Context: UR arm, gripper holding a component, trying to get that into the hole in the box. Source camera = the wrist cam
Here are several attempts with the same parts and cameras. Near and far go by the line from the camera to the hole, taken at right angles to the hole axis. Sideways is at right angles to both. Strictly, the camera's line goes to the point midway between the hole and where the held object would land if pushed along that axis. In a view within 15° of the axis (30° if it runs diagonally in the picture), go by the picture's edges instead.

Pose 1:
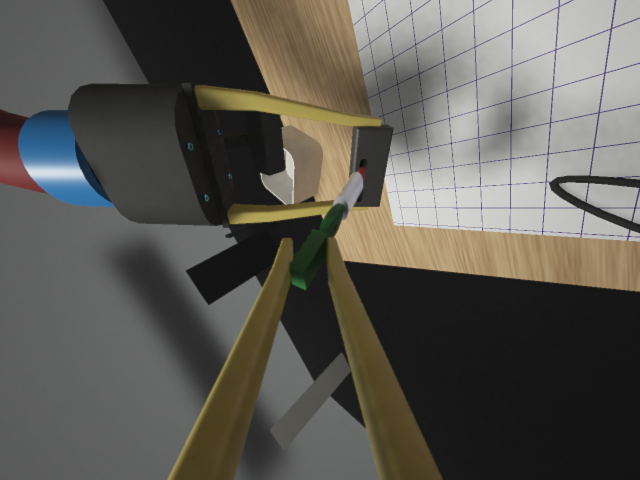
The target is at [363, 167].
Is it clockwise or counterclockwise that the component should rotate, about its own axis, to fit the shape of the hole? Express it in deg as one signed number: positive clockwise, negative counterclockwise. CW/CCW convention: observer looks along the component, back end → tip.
0
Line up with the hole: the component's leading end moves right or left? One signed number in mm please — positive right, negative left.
2
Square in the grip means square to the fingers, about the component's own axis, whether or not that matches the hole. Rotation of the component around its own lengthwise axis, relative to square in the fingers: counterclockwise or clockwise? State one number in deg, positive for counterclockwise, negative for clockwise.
4
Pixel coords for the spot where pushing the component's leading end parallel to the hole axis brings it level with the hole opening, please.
[358, 167]

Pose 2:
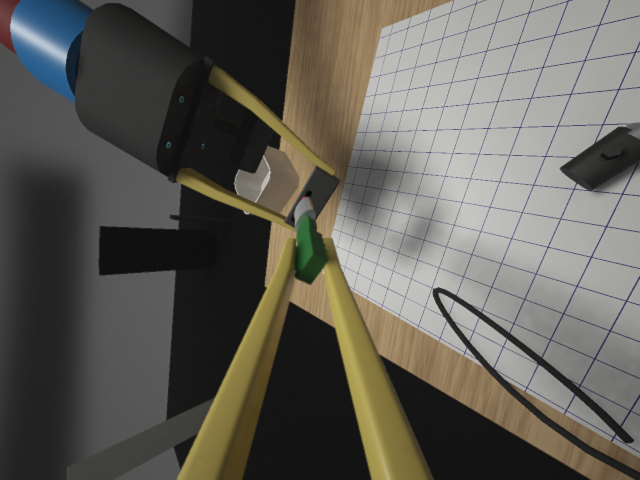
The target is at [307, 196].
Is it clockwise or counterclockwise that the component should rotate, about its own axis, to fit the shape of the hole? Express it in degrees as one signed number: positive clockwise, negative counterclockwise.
-1
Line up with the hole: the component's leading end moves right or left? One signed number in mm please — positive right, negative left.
1
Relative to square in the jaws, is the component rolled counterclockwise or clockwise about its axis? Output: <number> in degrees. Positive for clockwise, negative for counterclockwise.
32
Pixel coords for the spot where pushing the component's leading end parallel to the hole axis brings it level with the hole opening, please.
[305, 195]

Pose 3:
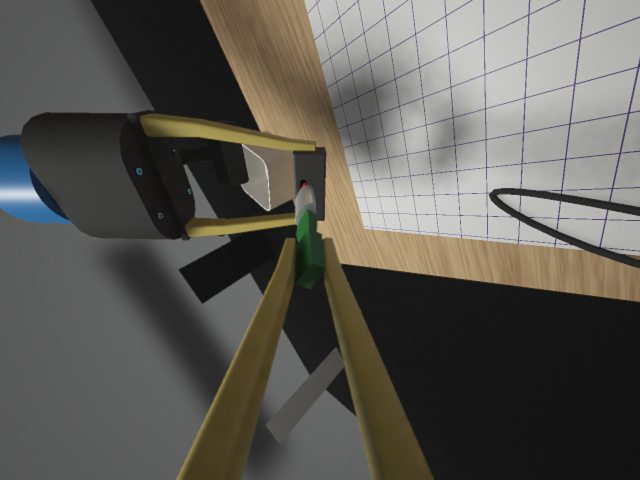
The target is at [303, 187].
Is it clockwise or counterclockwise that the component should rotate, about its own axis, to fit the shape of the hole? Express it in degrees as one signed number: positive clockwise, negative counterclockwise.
-32
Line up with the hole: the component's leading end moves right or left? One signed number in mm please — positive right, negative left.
0
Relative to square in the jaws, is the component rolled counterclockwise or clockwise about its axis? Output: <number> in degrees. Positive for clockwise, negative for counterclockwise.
32
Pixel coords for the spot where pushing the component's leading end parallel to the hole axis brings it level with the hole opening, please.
[303, 183]

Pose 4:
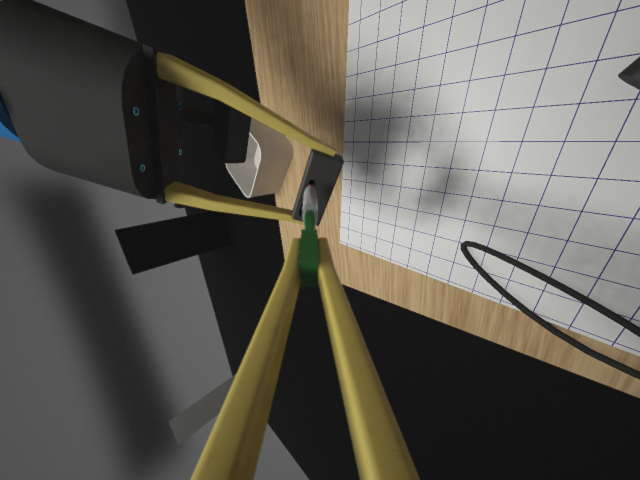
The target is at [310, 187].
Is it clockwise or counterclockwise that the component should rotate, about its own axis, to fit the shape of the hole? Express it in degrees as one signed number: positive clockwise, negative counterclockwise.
18
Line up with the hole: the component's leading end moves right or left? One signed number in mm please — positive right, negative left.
0
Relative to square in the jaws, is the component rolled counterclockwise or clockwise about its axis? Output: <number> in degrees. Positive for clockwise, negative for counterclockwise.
0
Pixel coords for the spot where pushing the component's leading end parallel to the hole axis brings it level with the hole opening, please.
[310, 187]

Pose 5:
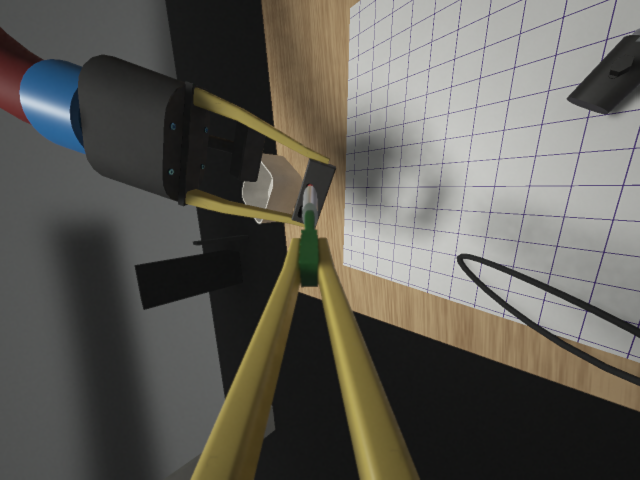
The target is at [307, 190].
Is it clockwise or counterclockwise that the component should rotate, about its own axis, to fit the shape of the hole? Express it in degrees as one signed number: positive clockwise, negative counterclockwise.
18
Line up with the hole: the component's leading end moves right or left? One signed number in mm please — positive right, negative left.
-4
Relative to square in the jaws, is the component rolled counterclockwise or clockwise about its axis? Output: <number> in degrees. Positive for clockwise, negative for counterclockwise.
0
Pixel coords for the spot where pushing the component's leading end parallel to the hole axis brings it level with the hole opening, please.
[312, 182]

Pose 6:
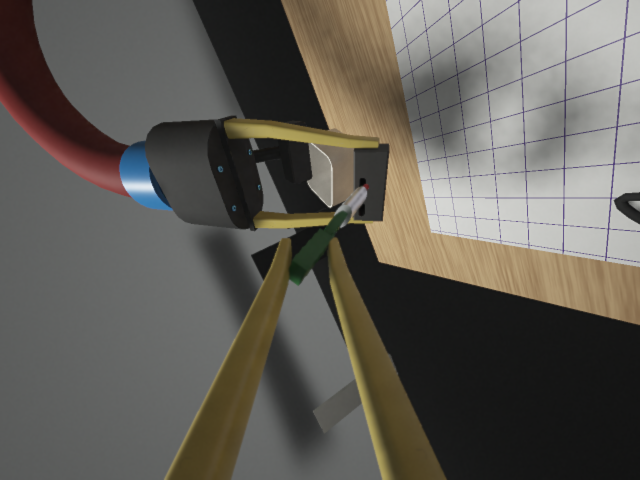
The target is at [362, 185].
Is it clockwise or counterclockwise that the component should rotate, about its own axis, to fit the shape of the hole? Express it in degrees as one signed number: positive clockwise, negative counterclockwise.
-28
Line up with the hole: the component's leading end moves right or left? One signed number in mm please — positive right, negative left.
-2
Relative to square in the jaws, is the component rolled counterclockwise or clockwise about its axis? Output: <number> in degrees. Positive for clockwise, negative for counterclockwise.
21
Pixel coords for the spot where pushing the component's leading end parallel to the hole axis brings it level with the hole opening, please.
[365, 182]

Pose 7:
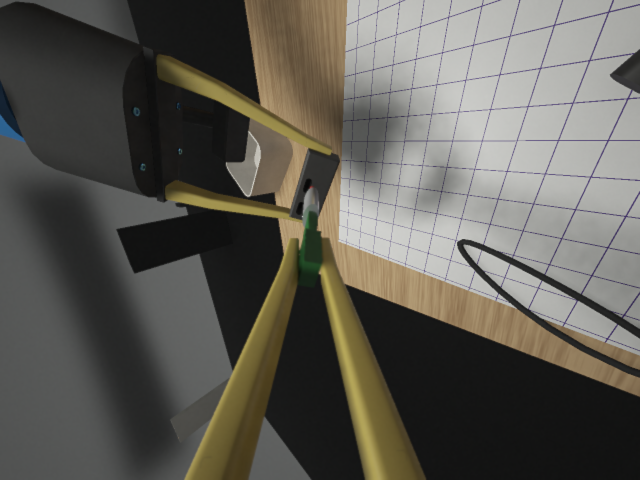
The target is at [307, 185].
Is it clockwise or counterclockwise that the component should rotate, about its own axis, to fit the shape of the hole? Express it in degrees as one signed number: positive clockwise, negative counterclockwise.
4
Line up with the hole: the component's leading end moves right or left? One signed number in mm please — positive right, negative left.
-3
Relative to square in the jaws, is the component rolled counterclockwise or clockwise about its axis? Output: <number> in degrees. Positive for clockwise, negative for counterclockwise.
14
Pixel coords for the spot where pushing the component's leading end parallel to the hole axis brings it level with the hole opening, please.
[311, 187]

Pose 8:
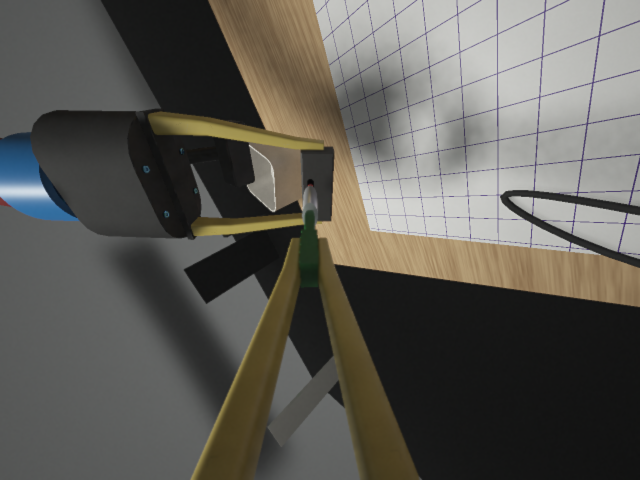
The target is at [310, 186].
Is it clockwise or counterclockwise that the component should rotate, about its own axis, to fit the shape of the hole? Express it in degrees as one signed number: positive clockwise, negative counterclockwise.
0
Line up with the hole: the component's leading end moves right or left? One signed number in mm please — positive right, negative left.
0
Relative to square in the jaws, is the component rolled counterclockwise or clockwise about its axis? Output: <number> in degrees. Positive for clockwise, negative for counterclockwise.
0
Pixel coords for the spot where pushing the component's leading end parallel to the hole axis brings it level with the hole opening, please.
[310, 186]
